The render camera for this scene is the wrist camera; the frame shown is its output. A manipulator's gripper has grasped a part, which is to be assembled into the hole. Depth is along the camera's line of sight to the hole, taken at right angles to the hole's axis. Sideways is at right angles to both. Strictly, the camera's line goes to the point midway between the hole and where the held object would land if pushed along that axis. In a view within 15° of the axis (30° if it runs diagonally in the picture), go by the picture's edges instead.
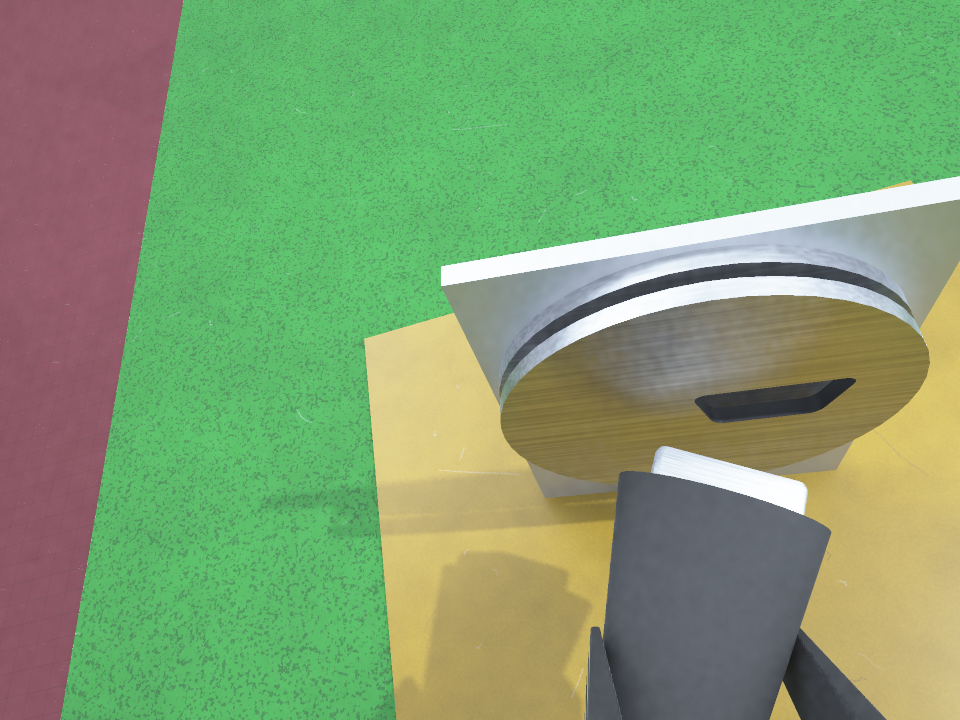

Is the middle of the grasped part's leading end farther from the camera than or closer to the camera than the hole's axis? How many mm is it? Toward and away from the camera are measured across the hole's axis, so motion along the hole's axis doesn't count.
4 mm farther

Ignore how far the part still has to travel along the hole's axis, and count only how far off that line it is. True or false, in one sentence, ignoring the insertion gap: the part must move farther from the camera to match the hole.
False, it must not move farther from the camera.

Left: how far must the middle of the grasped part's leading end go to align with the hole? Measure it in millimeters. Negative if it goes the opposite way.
-14

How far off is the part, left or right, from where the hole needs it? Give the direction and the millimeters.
14 mm left

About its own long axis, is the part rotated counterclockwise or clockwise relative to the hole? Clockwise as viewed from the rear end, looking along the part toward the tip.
Clockwise

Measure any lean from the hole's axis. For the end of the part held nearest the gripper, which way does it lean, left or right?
left
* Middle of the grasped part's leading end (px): (726, 472)
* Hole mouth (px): (769, 403)
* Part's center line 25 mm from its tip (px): (706, 571)
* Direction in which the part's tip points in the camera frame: [0.33, -0.87, 0.37]
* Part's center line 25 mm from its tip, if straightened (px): (749, 574)
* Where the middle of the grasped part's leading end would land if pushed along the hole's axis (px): (714, 420)
